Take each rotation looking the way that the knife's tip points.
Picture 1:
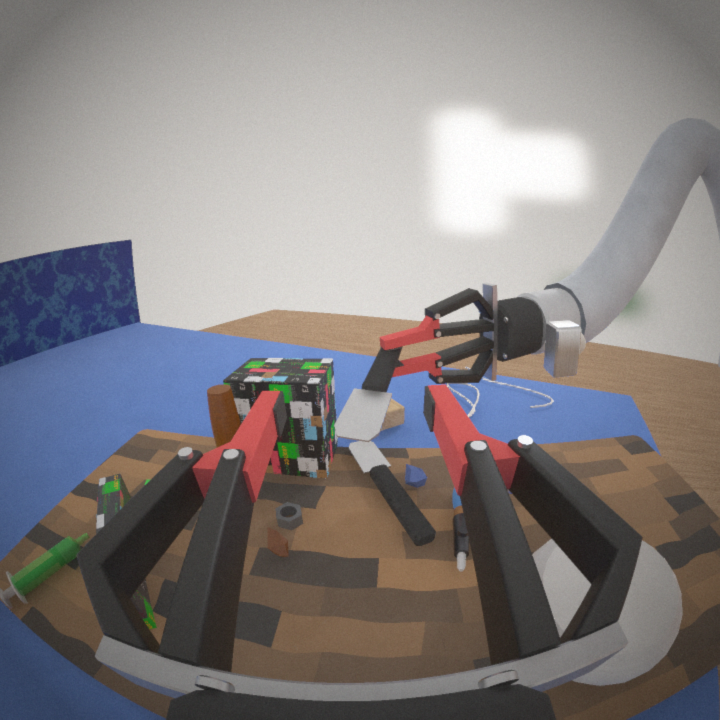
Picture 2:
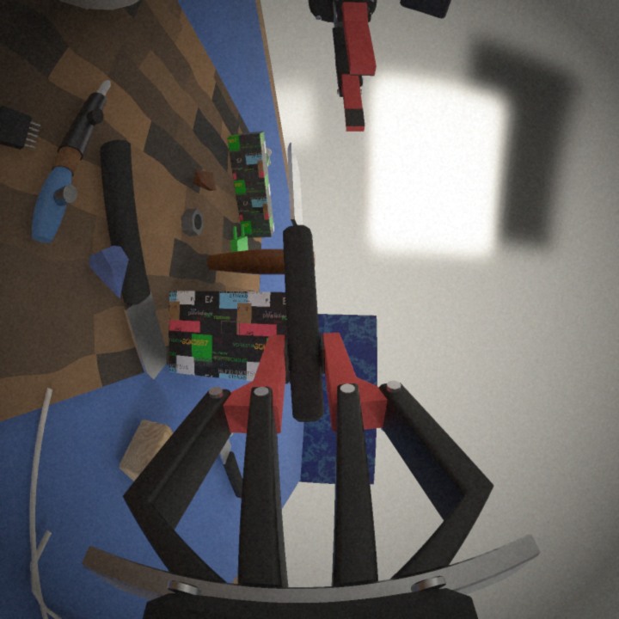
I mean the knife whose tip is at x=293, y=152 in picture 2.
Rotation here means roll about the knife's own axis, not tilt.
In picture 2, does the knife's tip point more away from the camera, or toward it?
Away
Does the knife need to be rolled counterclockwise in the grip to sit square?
No
